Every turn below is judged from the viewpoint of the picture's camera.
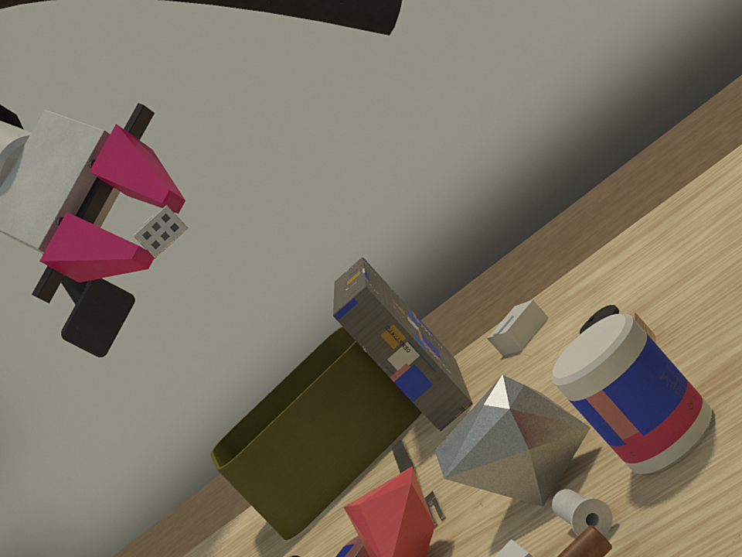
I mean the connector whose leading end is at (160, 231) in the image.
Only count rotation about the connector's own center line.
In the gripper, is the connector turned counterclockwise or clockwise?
clockwise
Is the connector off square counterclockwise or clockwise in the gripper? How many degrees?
clockwise, 19°
